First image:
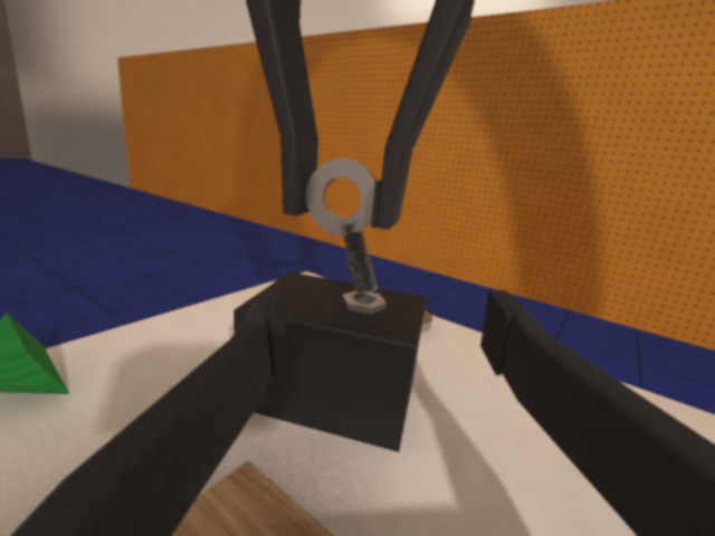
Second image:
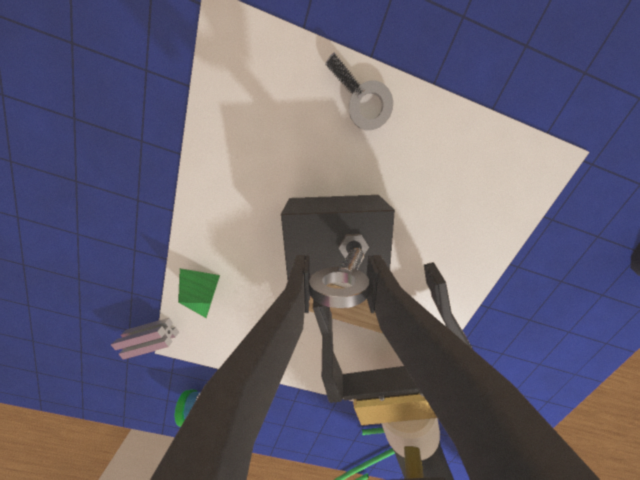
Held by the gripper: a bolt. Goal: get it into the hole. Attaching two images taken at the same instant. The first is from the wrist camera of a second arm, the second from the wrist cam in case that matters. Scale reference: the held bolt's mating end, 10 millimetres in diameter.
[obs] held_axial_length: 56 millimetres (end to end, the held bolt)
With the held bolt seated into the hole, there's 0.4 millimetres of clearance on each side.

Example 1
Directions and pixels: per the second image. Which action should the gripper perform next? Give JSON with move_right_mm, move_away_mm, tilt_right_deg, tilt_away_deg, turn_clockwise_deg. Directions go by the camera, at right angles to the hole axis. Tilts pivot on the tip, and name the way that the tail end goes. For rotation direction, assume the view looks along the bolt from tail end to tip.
{"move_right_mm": -0.6, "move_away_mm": -2.8, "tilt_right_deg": 19, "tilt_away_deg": 8, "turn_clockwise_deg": 0}
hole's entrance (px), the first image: [364, 298]
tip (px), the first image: [367, 290]
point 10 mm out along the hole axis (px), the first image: [366, 277]
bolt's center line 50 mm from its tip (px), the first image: [337, 176]
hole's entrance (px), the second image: [353, 248]
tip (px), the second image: [356, 254]
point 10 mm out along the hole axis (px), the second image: [355, 254]
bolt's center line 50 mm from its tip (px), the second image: [333, 294]
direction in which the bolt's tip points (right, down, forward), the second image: [0.35, -0.33, 0.88]
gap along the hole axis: 4.9 mm
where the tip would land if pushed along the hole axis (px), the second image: [355, 251]
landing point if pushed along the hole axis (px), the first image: [365, 301]

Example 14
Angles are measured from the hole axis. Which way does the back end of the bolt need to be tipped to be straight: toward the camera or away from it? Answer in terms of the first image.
The back end needs to be tipped toward the camera.

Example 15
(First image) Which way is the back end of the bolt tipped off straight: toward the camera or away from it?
The back end is tipped away from the camera.

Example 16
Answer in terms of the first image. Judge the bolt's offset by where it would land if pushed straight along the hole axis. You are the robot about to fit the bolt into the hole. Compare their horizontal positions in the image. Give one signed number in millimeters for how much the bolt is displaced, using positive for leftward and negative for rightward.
-0.9 mm

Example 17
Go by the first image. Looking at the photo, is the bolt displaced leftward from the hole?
No
